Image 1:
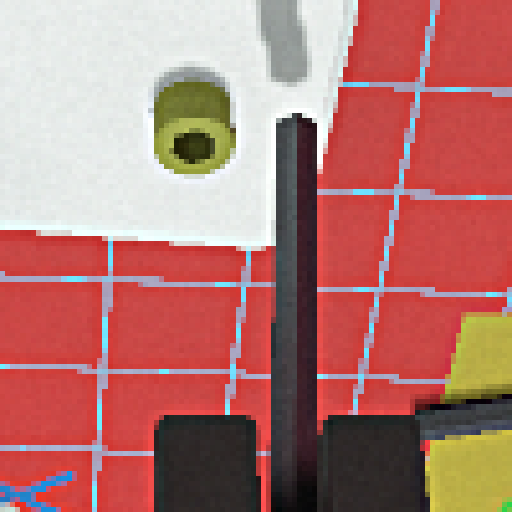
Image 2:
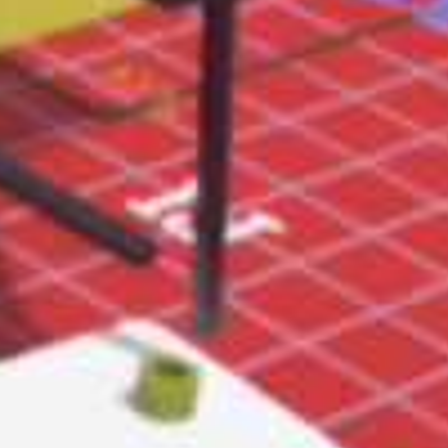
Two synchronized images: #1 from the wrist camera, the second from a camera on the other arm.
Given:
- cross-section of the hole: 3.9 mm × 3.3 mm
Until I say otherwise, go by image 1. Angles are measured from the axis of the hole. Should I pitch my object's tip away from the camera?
No.

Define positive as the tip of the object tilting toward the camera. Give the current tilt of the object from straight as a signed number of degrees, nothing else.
-6

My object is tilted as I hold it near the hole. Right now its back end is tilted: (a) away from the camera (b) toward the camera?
b

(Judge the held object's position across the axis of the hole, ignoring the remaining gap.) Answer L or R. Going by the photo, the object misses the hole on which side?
R

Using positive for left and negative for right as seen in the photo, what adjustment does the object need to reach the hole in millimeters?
+8.2 mm

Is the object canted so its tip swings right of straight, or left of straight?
Right

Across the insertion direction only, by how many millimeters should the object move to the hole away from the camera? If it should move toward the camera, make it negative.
+1.7 mm

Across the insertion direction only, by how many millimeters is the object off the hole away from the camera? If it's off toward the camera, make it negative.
-1.7 mm

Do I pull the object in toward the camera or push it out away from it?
Push it out away from the camera, 1.7 mm.
